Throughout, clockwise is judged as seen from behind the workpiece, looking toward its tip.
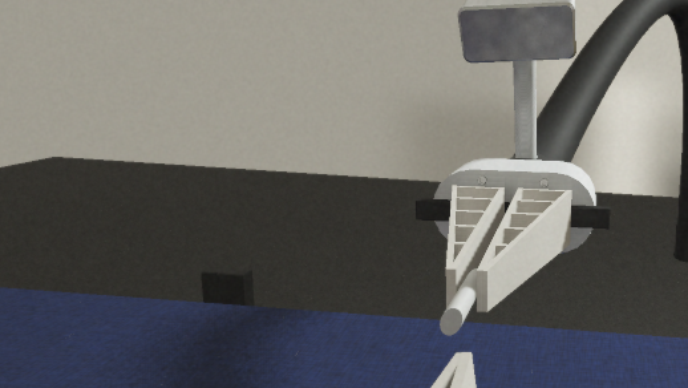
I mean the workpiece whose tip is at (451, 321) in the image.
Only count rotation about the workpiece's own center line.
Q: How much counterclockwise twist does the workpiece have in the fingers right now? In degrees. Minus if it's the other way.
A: 23
